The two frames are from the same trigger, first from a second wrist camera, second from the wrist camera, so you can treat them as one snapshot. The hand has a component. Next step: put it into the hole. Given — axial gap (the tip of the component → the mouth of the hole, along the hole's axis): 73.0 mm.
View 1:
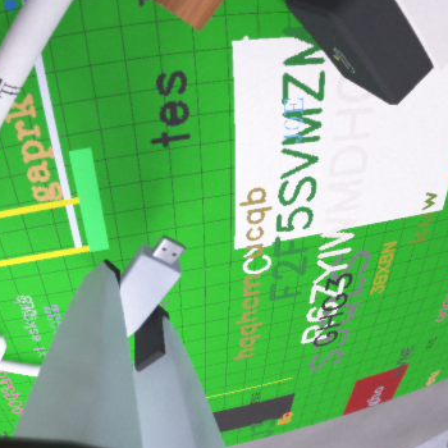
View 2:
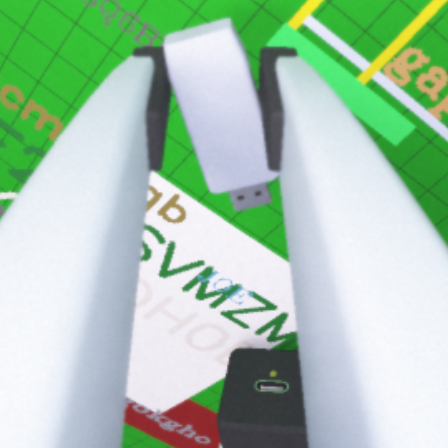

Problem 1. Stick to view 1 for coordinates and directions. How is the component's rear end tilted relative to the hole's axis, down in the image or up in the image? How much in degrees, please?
9° down

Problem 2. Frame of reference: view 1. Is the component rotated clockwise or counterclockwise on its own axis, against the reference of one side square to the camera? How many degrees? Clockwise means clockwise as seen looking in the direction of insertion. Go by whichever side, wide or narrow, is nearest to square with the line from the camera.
20° clockwise

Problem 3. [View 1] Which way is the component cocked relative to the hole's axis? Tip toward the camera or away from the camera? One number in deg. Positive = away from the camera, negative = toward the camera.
-7

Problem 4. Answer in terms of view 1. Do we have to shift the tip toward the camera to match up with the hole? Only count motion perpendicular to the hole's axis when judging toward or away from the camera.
no

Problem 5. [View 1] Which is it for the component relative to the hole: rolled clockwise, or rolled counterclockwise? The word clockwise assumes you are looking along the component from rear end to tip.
counterclockwise

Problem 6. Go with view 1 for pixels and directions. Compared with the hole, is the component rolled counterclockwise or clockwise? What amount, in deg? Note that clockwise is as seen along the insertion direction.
10° counterclockwise

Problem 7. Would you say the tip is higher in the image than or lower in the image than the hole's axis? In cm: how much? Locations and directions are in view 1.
0.31 cm lower

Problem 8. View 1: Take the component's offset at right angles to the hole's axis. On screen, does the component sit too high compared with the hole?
No

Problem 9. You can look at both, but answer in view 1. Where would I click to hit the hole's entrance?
(344, 60)

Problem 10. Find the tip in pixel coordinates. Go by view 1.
(175, 241)

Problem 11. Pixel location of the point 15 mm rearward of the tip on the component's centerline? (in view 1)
(148, 276)

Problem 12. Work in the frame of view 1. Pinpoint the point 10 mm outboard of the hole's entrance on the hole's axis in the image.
(321, 83)

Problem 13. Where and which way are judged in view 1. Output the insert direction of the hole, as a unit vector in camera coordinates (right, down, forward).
[0.66, -0.66, -0.37]

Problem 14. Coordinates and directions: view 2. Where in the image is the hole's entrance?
(271, 386)

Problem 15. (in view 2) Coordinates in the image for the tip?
(253, 204)

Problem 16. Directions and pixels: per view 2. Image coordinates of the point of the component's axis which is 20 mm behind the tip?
(226, 123)

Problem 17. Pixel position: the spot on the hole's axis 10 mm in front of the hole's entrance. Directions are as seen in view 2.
(270, 367)

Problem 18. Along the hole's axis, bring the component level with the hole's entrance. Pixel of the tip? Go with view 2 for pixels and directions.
(266, 396)

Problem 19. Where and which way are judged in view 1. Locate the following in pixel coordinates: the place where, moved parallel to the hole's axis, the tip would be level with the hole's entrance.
(353, 66)
